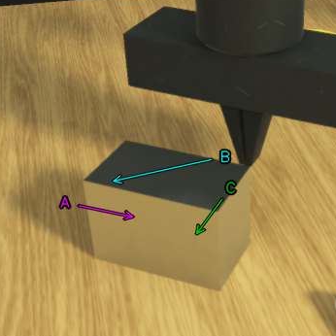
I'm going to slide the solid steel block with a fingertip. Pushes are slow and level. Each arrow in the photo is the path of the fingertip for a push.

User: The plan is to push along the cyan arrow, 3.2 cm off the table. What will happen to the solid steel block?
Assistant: It slides, and turns counterclockwise by about 25° (seen from above).
